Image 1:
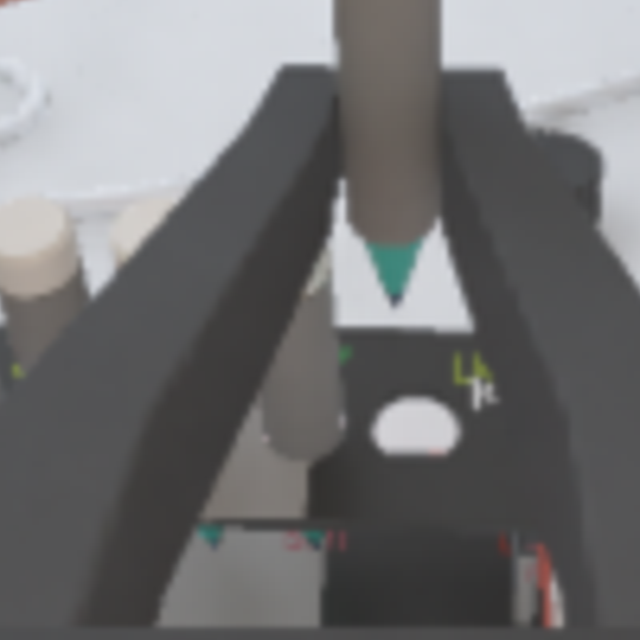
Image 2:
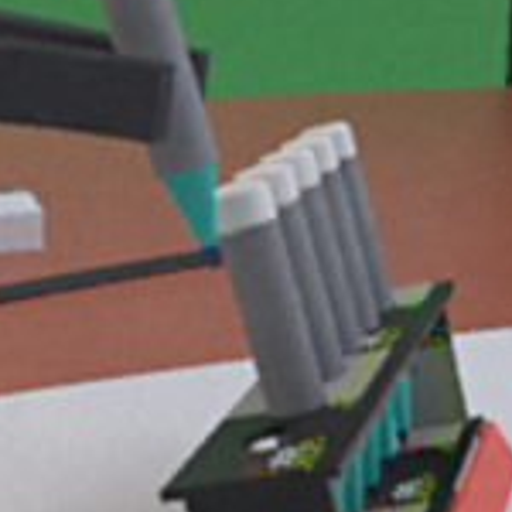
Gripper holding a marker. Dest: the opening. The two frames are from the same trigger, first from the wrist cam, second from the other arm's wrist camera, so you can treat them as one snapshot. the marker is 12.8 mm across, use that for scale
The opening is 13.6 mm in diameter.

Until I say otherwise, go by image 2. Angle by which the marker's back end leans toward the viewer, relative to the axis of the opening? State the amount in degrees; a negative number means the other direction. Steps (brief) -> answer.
If it were straight, the marker would be seen about 80° from end-on
It's seen about 80° from end-on
Its back end leans 80 - 80 = 0°
Answer: 0

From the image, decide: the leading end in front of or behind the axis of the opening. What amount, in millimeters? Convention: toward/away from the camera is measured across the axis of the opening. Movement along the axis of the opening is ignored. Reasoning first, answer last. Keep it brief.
Image 2: leading end at (215, 269), opening at (272, 436)
Image 1: leading end at (395, 305), opening at (415, 425)
Let g be the gap along the axis, d the offset away from image 2's camera, and s the offset to the right in image 2
s ≈ -1.7 mm
In image 2 it looks 34.5 mm out along the axis: 0.95 g + 0.3 d = 34.5
In image 1 it looks -2.6 mm across the axis (right is positive): -0.94 d - 0.33 s = -2.6
Solving: g = 35.3 mm, d = 3.4 mm
Answer: behind, 3.4 mm
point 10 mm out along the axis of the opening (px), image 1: (415, 389)
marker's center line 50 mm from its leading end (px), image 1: (388, 52)
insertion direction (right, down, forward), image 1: [-0.01, 0.72, 0.69]
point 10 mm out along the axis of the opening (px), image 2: (259, 389)
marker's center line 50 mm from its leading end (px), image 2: (143, 24)
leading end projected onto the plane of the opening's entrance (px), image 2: (263, 433)
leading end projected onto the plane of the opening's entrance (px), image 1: (399, 441)
